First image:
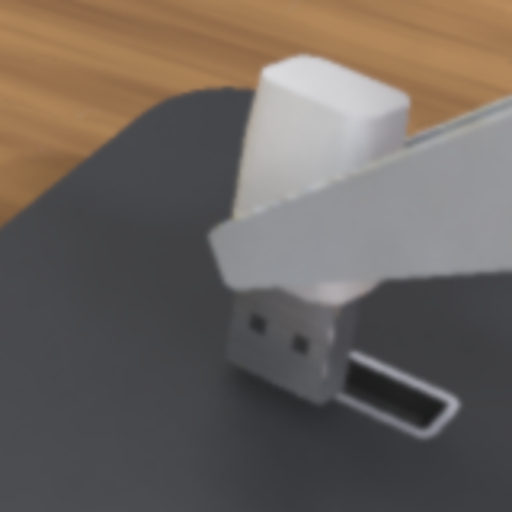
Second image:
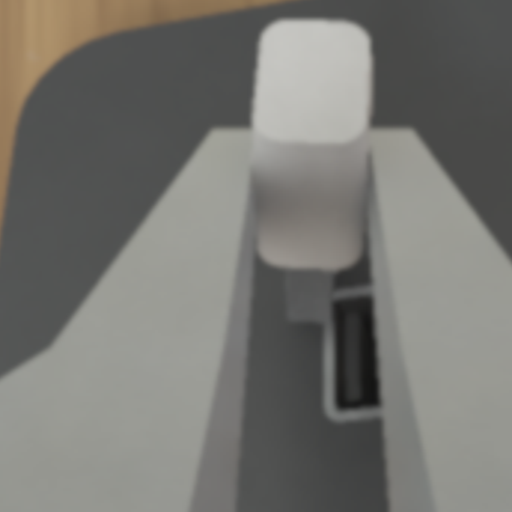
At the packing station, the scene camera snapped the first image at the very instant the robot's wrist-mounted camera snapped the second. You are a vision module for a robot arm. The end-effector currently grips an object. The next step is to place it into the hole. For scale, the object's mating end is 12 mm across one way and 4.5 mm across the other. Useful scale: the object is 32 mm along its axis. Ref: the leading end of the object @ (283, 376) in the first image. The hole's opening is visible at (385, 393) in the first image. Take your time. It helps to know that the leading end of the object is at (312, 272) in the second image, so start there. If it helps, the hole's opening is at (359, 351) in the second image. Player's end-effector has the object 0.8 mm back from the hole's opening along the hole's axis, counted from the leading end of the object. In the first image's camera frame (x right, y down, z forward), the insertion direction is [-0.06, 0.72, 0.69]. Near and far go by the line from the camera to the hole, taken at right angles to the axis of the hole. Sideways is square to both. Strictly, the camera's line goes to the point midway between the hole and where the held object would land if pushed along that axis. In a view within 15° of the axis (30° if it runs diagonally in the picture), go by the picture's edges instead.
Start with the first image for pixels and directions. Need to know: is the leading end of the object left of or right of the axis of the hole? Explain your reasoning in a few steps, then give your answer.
Bottom at (283, 376), hole at (385, 393)
Gap along the axis ≈ 0.8 mm
Pushed straight in, it lands at (283, 382)
Its miss has a component of 102.3 px left
Scale that way ≈ 9.83 px/mm
Offset = 102.3 / 9.83 = 10.4 mm
So: left

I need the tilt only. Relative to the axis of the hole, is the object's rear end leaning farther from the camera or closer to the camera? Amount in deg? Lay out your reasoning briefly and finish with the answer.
Bottom at (283, 376)
30 mm back along its center line: (332, 104)
If it were straight, that would be at (291, 136)
The difference has a component of 43.5 px farther from the camera
At about 6.3 px/mm, that's 43.5 / 6.3 = 6.9 mm
Its rear end leans asin(6.9 / 30) = 13° that way, so its bottom points closer to the camera
So: farther, 13°

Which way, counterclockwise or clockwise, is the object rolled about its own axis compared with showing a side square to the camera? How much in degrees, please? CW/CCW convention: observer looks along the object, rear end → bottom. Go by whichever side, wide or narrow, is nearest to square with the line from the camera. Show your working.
Across its bottom, its midline runs from (236, 353) to (331, 400)
Square to the camera, that would run from (225, 365) to (341, 387)
So it's rolled about 31° clockwise
So: clockwise, 31°

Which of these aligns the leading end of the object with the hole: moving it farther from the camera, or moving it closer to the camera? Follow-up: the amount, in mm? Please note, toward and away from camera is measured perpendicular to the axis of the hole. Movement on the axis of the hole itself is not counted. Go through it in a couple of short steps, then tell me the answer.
The first image: bottom at (283, 376), hole at (385, 393)
The second image: bottom at (312, 272), hole at (359, 351)
Let g be the gap along the axis, d the offset away from the first image's camera, and s the offset to the right in the first image
s ≈ -10.4 mm
In the first image it looks 0.9 mm out along the axis: 0.74 g + 0.68 d + 0.02 s = 0.9
In the second image it looks -0.4 mm across the axis (right is positive): 0.99 d + 0.12 s = -0.4
Solving: g = 0.7 mm, d = 0.9 mm
So: closer, 0.9 mm

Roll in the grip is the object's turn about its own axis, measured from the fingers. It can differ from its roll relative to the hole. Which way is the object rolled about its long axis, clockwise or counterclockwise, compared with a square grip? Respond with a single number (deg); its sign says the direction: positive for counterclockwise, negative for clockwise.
-3
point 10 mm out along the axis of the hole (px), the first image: (390, 318)
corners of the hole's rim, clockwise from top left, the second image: (333, 298), (382, 292), (386, 407), (334, 413)
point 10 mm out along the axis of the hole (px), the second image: (334, 305)
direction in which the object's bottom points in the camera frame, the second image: [0.00, 0.56, 0.83]
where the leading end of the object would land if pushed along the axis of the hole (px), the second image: (314, 276)

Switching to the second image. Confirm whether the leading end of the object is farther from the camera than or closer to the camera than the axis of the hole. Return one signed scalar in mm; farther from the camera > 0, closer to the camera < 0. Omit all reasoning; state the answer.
+10.4

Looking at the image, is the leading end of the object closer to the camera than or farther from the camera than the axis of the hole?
farther

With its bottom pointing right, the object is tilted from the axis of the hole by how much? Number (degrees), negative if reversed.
-14

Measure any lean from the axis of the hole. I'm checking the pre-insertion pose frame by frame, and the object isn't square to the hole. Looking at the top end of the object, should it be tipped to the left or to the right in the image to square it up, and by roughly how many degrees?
To the left, about 14°
